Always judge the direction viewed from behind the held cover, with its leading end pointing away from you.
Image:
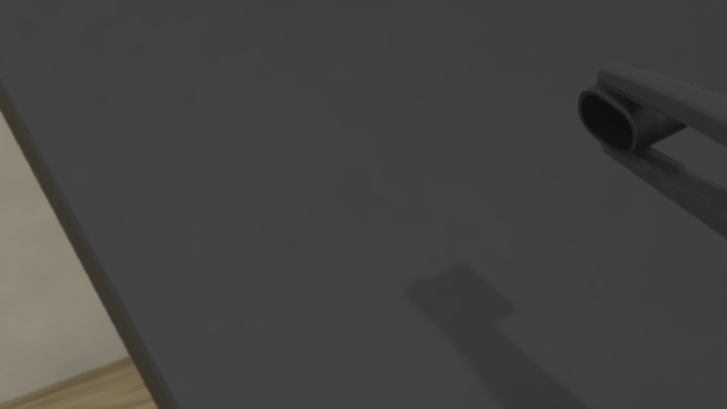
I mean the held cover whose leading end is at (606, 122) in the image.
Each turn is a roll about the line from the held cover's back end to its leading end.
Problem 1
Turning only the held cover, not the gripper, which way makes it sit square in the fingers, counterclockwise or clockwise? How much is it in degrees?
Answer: 11° clockwise

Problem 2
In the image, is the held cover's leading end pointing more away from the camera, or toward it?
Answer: toward

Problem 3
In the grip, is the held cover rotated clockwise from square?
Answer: no
